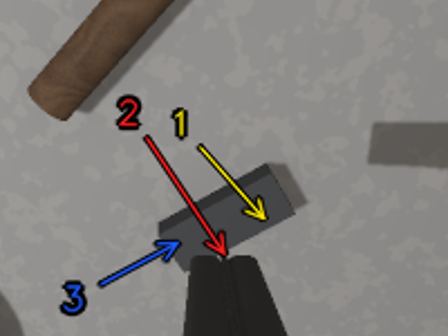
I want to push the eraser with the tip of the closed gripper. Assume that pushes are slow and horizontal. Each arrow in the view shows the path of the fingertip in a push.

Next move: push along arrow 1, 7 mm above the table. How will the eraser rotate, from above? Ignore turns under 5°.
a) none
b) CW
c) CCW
b
